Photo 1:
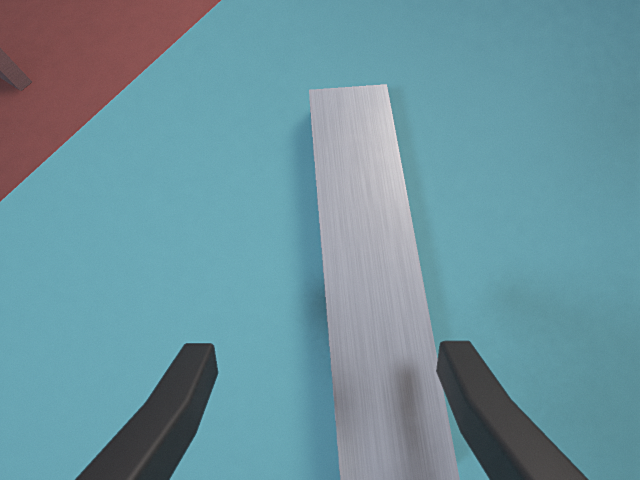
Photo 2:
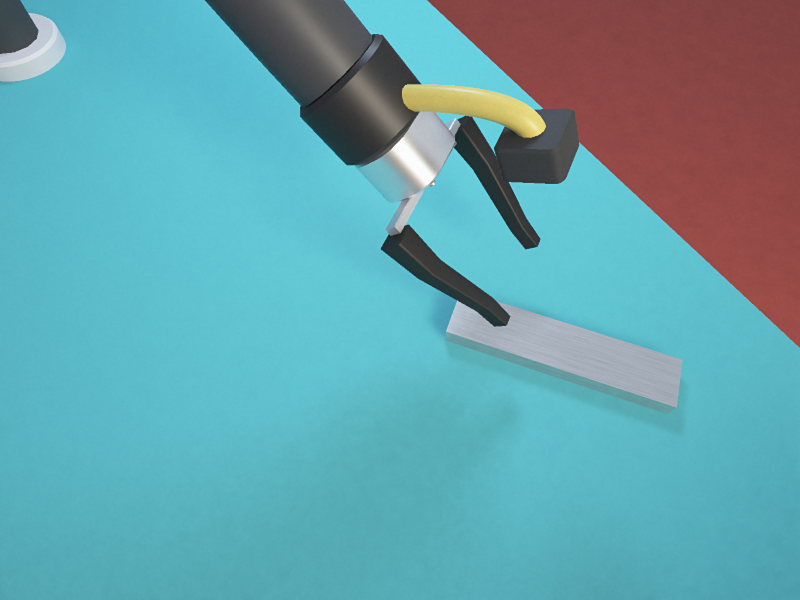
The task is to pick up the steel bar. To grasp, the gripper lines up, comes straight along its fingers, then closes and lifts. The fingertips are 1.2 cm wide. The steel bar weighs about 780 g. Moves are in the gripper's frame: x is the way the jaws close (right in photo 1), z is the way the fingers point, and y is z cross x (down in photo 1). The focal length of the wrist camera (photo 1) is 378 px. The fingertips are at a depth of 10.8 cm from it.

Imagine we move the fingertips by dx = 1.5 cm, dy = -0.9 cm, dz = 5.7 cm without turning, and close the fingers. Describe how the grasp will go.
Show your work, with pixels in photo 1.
Open fingertips: [286, 248] and [438, 246]
Their height above the table: 1.4 cm
Way in: clear.
The fingers overlap it by 0.7 cm from their tips.
Width at the pads: 3.9 cm
Once gripped, the pads press on it about 5° from head-on.
Weight: about 780 g
Center of mass: [367, 251]
The pads can hold that.
Answer: It's held firmly, and lifts cleanly.

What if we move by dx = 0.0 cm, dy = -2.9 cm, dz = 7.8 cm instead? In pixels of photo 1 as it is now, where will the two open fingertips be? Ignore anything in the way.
[253, 188] and [395, 186]

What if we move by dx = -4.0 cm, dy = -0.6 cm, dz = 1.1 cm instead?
[93, 320] and [298, 318]

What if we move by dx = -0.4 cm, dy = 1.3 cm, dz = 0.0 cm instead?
[209, 395] and [420, 393]

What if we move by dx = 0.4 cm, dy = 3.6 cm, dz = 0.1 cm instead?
[242, 446] and [436, 445]
